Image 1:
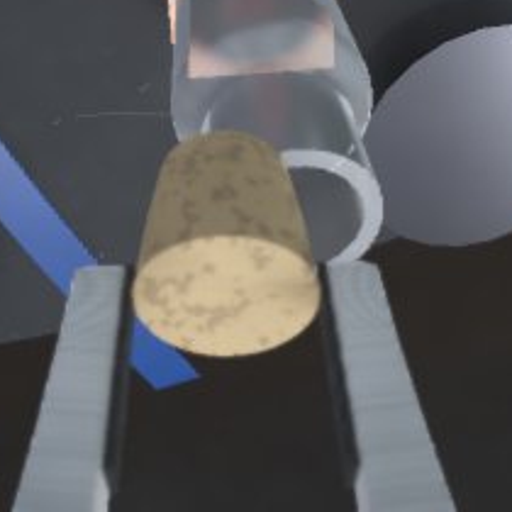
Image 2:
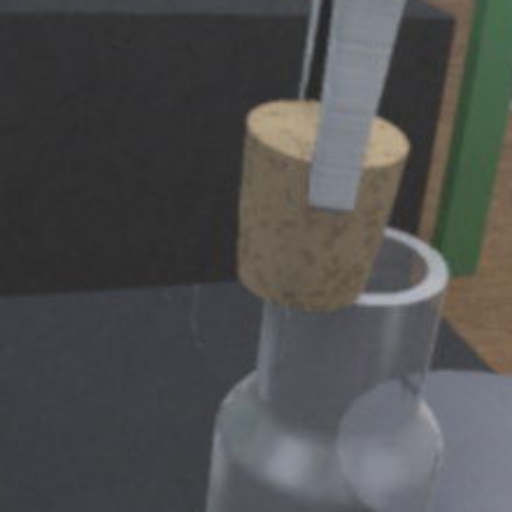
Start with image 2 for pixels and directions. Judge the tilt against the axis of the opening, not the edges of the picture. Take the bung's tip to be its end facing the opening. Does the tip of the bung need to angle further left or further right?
Further right
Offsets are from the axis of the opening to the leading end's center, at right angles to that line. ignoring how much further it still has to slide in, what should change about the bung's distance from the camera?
make it farther
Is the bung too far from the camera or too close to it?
Too close to the camera, by 13.5 mm.
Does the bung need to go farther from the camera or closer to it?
Farther from the camera, by 13.5 mm.
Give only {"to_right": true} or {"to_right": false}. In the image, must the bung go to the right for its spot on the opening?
{"to_right": true}
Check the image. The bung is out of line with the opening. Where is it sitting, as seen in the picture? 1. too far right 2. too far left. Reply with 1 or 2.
2
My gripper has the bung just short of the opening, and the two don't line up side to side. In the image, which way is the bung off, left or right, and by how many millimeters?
Left, 9.4 mm
